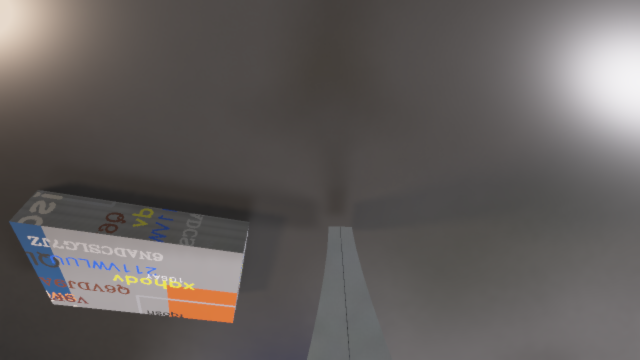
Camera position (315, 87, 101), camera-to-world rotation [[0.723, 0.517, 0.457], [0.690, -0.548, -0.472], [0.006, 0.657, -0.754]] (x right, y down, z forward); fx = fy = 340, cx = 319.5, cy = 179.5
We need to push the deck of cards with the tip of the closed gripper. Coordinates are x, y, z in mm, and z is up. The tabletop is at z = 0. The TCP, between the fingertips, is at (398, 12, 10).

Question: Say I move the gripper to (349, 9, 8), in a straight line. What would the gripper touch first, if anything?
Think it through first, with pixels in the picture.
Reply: Path of the gripper's tip: (338, 238) to (236, 178)
Height above the table: 10 mm to 8 mm
Nothing is in the way.
Answer: Nothing

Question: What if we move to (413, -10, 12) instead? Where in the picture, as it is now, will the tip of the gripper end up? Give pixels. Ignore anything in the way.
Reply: (326, 278)

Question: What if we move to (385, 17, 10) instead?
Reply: (324, 218)

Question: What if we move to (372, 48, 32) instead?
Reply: (368, 198)
